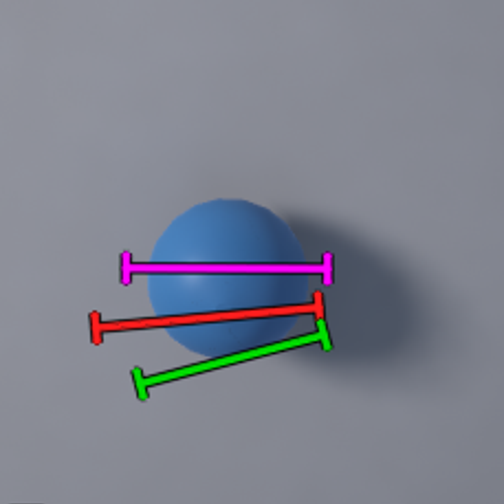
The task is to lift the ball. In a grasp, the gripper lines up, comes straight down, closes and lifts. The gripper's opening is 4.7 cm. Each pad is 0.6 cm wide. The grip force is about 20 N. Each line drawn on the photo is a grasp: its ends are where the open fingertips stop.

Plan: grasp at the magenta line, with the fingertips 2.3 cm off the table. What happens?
It's held firmly, and lifts cleanly.
